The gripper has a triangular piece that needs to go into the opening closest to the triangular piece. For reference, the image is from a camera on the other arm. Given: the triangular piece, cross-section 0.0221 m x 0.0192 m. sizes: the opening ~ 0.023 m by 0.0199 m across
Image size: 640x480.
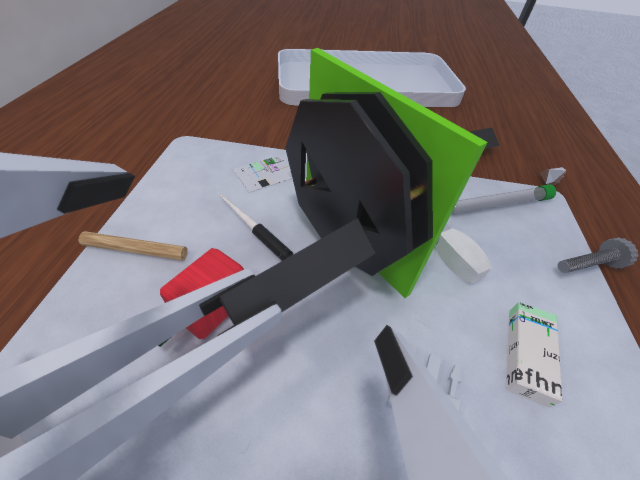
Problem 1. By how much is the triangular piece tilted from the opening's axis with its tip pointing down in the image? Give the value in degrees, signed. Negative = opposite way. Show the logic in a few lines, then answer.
Tip at (362, 236)
50 mm back along its center line: (288, 280)
If it were straight, that would be at (290, 278)
The difference has a component of 1.0 px down in the image
At about 1.95 px/mm, that's 1.0 / 1.95 = 0.5 mm
Its back end leans asin(0.5 / 50) = 1° that way, so its tip points up in the image
Answer: -1
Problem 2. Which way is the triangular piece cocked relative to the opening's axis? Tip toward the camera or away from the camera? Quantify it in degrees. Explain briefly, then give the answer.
If it were straight, the triangular piece would be seen about 57° from end-on
It's seen about 64° from end-on
Its back end leans 64 - 57 = 7° away from the camera, so its tip points toward the camera
Answer: 7 degrees toward
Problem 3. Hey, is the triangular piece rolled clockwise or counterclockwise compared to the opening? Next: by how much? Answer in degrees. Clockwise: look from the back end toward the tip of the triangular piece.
8 degrees clockwise
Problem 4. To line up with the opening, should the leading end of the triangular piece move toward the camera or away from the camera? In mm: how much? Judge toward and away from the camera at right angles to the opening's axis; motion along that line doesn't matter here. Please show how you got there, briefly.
Tip at (362, 236), opening at (364, 220)
Gap along the axis ≈ 10.1 mm
Pushed straight in, it lands at (375, 228)
Its miss has a component of 5.6 px toward the camera
Scale that way ≈ 0.97 px/mm
Offset = 5.6 / 0.97 = 5.8 mm
Answer: 5.8 mm away
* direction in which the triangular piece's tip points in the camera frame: [0.82, -0.47, 0.34]
